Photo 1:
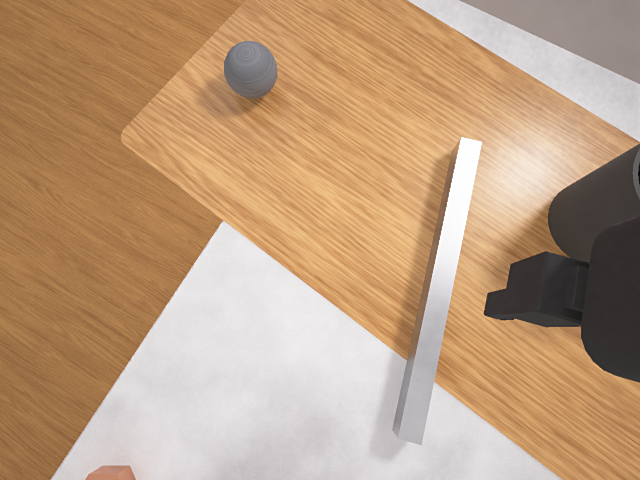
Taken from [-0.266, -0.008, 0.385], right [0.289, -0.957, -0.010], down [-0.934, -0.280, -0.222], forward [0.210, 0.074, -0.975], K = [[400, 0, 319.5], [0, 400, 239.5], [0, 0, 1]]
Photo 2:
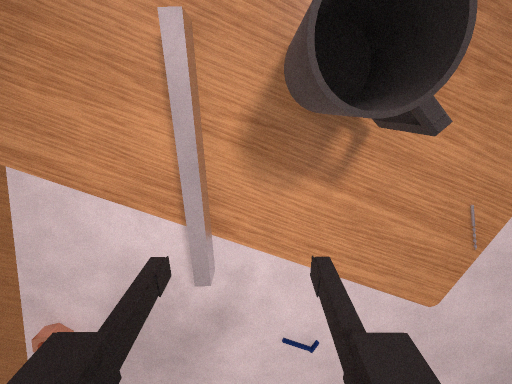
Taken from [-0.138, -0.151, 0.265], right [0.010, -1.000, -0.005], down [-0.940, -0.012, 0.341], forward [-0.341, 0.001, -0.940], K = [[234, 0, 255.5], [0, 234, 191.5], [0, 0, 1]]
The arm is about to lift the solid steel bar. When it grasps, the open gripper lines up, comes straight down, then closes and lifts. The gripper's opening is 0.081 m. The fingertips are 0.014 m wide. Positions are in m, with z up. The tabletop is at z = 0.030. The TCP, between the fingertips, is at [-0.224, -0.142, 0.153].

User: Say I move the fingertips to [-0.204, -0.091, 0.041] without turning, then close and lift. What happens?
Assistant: It's held firmly, and lifts cleanly.
